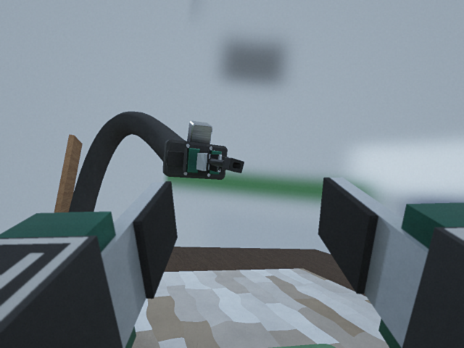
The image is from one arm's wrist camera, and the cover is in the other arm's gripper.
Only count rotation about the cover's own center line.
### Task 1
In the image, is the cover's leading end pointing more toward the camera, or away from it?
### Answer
Toward

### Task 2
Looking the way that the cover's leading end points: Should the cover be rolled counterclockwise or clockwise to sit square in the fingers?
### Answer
Clockwise

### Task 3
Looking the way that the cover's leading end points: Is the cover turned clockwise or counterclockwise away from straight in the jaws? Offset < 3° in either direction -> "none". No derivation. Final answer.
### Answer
Counterclockwise

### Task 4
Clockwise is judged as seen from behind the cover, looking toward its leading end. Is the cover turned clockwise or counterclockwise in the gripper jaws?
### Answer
Counterclockwise

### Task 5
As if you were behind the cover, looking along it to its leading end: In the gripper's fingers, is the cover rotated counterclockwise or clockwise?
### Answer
Counterclockwise
